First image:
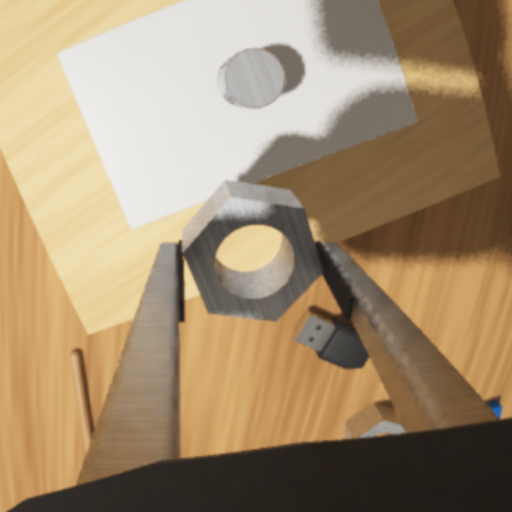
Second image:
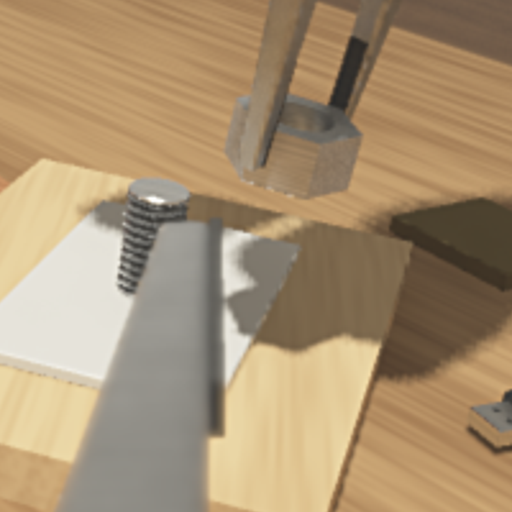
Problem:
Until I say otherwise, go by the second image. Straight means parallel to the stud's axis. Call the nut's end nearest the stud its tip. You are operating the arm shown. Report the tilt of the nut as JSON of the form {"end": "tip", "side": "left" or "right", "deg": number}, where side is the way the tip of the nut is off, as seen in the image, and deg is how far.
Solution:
{"end": "tip", "side": "left", "deg": 4}
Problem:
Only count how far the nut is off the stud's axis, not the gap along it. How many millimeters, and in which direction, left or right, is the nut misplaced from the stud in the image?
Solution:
28.7 mm, right
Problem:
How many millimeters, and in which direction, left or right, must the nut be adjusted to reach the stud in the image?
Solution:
28.7 mm, left
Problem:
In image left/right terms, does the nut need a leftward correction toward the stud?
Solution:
Yes
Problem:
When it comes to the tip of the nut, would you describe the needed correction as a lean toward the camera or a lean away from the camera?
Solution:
Toward
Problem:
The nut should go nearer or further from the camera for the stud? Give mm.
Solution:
Further, 23.0 mm.
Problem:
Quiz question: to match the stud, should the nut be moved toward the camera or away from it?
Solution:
Away from it
